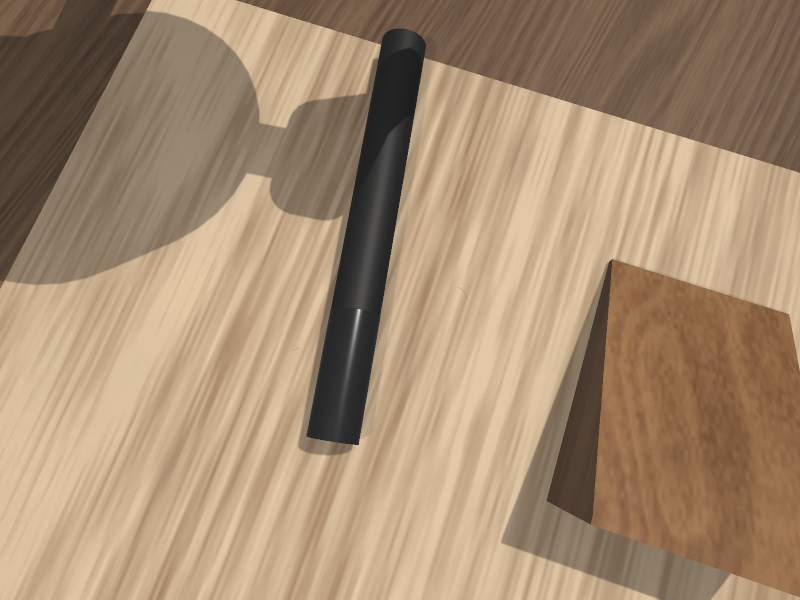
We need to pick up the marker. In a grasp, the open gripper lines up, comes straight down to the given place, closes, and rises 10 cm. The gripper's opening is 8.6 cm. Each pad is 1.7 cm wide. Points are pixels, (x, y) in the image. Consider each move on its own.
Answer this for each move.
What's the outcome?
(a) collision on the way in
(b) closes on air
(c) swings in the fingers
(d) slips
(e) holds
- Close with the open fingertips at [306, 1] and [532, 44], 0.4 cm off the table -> b
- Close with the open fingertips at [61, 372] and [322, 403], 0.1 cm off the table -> a
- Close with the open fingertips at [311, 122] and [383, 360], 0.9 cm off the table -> a
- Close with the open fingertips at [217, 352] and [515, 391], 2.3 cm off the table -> b
